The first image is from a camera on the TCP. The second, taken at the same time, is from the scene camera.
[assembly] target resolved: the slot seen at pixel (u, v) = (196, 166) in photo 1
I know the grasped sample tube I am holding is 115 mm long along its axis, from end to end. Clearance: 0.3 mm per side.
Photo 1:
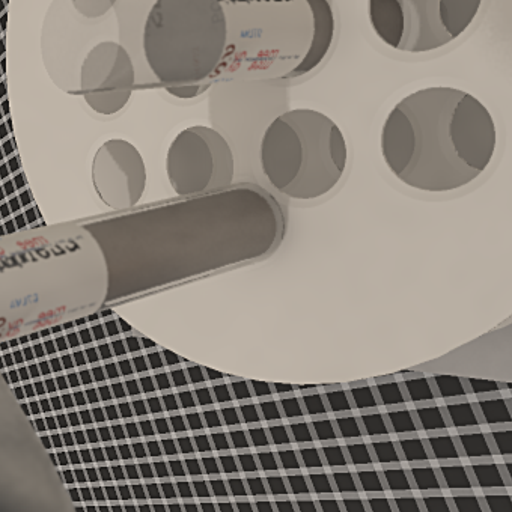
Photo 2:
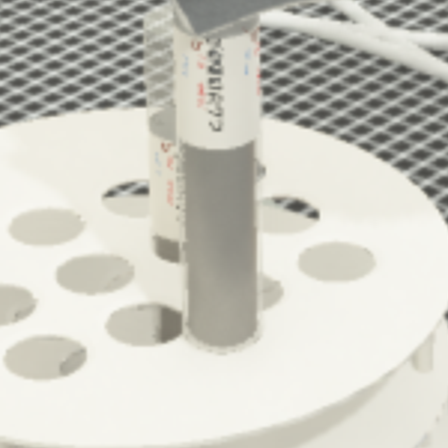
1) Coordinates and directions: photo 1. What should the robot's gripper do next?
Move the grasped sample tube 16.1 mm up in the image and 11.6 mm farther from the camera. Then slide it straight in.
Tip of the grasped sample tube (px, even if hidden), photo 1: (248, 221)
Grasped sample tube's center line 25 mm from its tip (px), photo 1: (178, 240)
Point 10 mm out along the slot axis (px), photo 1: (170, 170)
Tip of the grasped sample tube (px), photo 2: (223, 332)
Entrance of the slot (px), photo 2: (146, 321)
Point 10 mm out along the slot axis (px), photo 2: (144, 286)
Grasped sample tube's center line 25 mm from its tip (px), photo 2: (221, 245)
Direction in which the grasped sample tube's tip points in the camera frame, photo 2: [0.00, 0.89, 0.46]
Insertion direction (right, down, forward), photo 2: [0.00, 0.90, 0.44]
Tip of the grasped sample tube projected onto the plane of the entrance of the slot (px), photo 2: (223, 333)
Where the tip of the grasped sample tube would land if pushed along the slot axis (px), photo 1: (249, 221)
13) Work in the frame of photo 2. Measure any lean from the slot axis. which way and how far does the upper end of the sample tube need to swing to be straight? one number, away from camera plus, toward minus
+2°
